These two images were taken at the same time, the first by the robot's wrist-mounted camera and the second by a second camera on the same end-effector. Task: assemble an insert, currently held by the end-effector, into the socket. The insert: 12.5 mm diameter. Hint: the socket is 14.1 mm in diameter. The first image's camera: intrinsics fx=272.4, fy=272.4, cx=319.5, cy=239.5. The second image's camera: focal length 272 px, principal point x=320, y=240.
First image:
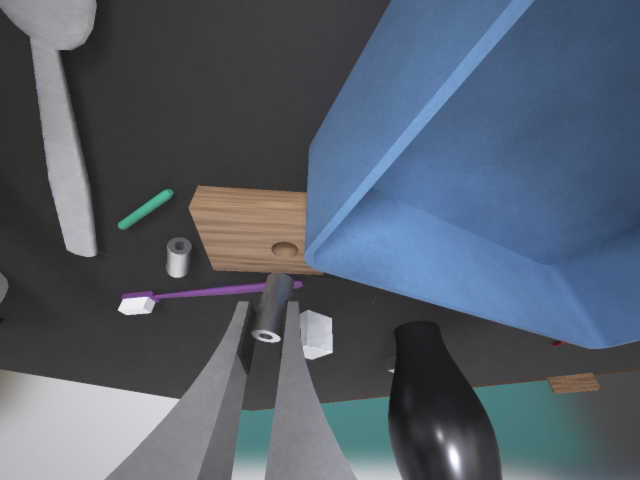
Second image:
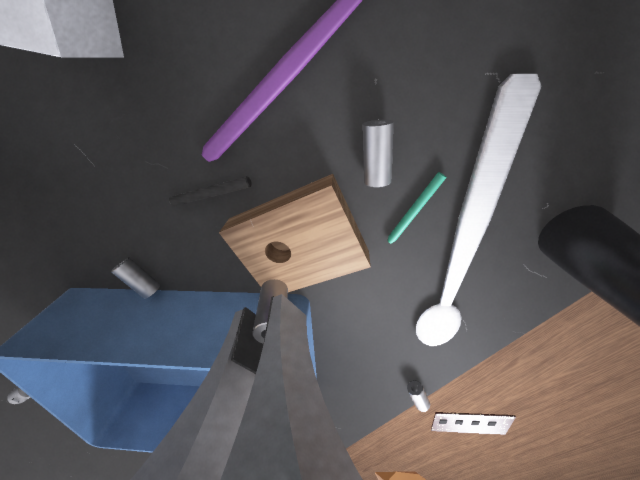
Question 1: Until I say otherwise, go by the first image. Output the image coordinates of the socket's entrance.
x=284, y=250

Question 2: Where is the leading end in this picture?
x=280, y=280

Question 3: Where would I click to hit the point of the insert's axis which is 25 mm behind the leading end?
x=266, y=334

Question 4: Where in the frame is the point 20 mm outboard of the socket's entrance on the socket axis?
x=281, y=283

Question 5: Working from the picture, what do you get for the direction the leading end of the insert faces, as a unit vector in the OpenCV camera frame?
[0.14, -0.75, 0.65]

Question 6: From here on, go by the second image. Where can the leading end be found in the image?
x=274, y=289

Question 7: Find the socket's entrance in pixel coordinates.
x=278, y=252

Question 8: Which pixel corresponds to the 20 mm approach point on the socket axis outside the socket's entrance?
x=268, y=278

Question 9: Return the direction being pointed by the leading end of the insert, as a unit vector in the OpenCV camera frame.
[-0.05, -0.52, 0.85]

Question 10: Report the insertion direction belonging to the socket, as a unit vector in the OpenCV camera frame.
[0.08, -0.55, 0.83]

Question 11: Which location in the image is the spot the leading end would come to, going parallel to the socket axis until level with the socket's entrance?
x=283, y=260

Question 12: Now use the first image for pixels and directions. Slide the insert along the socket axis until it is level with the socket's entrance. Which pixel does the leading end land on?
x=284, y=243

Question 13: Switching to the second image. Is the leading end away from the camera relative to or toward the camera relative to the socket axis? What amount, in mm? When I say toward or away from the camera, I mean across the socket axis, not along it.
Away, 4.3 mm

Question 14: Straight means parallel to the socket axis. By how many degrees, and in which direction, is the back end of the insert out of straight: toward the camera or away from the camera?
5°, toward the camera

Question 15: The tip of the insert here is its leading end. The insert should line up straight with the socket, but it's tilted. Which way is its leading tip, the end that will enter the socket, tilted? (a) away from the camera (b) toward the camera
a

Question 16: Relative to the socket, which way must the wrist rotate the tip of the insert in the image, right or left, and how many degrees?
Right, 6 degrees

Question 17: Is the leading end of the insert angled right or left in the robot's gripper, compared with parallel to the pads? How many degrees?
Unclear from this view: probably between 32° left and 2° left. A closer look or another angle would help.

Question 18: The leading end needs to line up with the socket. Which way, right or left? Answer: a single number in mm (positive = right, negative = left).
-4.2
